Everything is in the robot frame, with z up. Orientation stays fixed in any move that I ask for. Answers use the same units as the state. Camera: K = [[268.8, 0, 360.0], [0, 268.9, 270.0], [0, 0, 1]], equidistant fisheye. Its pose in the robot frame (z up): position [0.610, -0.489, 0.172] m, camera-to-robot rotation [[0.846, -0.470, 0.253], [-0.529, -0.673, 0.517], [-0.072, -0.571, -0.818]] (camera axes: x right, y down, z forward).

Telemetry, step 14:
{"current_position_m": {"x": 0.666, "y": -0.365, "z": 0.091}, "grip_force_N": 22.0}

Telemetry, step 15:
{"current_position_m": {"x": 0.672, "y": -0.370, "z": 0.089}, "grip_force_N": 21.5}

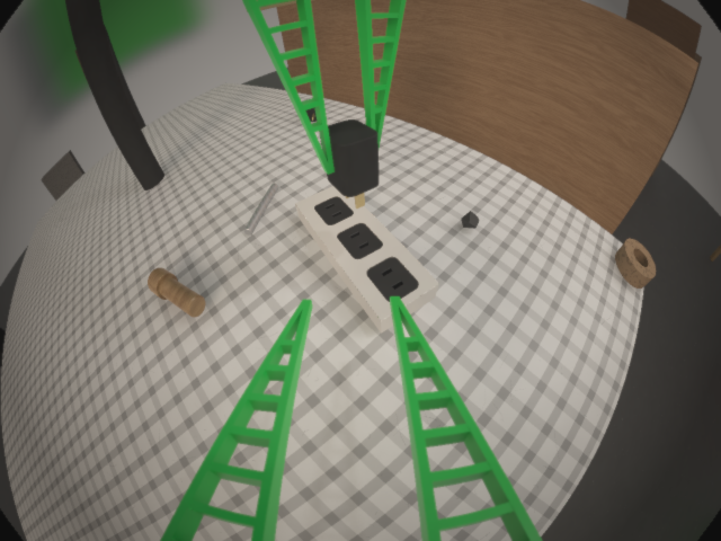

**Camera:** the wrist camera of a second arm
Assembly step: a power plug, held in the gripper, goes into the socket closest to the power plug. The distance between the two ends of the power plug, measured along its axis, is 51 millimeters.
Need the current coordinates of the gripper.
{"x": 0.672, "y": -0.370, "z": 0.089}

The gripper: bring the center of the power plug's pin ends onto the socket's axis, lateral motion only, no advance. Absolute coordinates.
{"x": 0.672, "y": -0.370, "z": 0.089}

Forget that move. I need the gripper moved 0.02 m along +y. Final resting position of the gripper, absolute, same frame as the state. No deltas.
{"x": 0.672, "y": -0.350, "z": 0.089}
